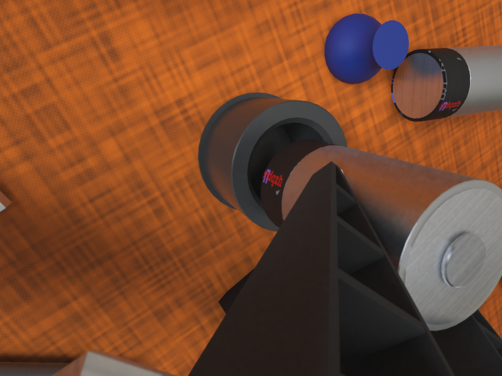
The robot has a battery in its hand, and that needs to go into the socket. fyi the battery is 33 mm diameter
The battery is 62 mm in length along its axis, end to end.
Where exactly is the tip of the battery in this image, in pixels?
(303, 186)
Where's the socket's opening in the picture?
(294, 169)
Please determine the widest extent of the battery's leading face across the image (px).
95 px
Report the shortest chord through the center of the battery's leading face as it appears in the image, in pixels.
79 px
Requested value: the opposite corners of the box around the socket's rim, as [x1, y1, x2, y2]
[252, 123, 332, 212]
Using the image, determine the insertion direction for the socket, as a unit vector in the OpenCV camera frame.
[-0.40, -0.25, 0.88]
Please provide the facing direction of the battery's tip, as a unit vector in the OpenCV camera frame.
[-0.40, -0.25, 0.88]
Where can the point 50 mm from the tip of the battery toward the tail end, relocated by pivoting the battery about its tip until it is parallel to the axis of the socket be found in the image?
(418, 239)
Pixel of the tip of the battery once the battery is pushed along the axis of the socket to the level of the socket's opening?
(287, 179)
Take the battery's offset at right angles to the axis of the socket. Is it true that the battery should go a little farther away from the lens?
Yes
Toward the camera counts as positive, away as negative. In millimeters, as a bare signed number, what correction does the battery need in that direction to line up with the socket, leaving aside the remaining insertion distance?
-0.7
